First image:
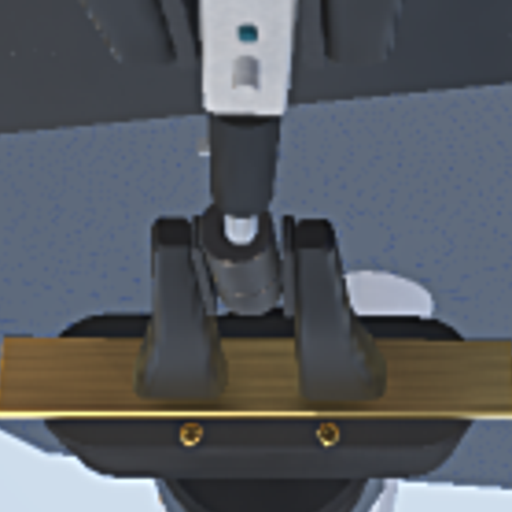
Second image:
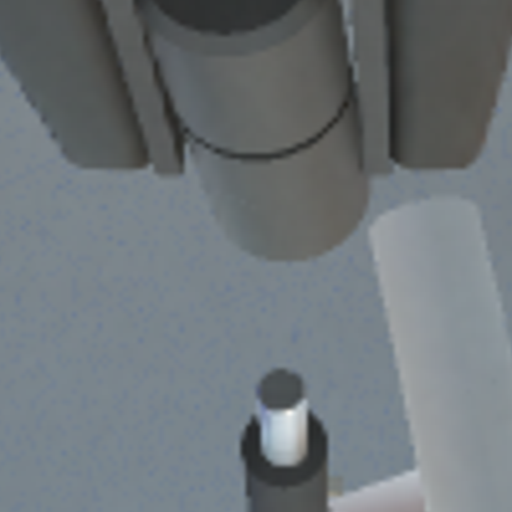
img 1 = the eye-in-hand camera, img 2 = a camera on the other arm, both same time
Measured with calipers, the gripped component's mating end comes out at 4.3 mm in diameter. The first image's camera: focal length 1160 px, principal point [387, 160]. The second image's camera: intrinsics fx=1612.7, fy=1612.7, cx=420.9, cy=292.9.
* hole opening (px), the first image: [235, 228]
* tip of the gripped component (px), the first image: [240, 230]
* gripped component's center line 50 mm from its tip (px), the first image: [246, 59]
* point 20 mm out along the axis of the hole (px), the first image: [222, 180]
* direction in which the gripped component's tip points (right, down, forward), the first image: [-0.13, 0.41, 0.90]
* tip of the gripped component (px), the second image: [281, 390]
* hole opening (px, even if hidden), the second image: [291, 191]
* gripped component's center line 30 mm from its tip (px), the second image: [287, 490]
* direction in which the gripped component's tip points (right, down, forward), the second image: [0.06, -0.40, -0.91]
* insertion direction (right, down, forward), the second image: [-0.05, -0.41, -0.91]
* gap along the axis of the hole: 21.4 mm
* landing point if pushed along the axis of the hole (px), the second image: [245, 289]
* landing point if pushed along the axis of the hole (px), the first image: [253, 276]
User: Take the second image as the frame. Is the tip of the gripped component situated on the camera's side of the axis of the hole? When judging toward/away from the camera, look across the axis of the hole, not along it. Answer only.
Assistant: yes
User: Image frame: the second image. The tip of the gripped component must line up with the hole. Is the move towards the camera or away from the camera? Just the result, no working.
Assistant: away
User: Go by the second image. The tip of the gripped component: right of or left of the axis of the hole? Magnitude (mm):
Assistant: left, 5.5 mm
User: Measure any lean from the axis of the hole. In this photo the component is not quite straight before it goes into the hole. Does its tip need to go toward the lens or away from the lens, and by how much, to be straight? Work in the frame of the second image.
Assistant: Away from the lens, 2°
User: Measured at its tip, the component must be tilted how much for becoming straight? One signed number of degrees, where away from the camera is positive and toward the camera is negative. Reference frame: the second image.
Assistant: +2°
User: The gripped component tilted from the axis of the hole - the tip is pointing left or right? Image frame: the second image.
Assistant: right
